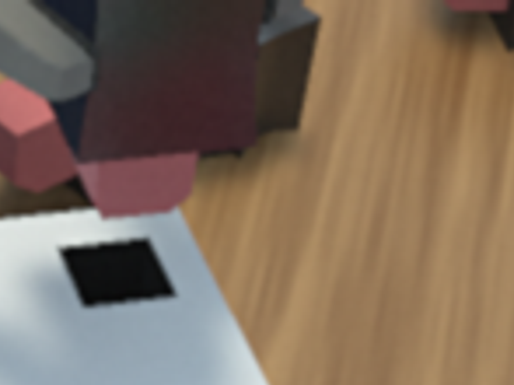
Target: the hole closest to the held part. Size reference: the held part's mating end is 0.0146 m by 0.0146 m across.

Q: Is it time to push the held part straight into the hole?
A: Yes. It's lined up and straight, so guide it straight in.
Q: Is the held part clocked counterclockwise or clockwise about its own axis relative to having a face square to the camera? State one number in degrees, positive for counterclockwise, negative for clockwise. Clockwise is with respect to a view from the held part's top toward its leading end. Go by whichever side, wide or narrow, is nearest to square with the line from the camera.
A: 21
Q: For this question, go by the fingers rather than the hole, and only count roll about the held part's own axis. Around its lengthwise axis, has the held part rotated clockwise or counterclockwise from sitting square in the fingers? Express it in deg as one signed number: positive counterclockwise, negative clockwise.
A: -22
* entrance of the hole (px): (116, 271)
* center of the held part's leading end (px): (125, 195)
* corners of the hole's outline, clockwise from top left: (56, 247), (149, 236), (178, 297), (83, 308)
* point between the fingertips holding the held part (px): (186, 37)
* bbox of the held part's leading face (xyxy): [81, 171, 169, 220]
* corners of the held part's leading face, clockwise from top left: (81, 178), (148, 171), (169, 212), (101, 220)
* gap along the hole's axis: 13.4 mm
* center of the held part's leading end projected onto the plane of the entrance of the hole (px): (116, 271)
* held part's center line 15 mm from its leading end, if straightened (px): (136, 102)
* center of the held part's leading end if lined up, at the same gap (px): (125, 195)
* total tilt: 1°
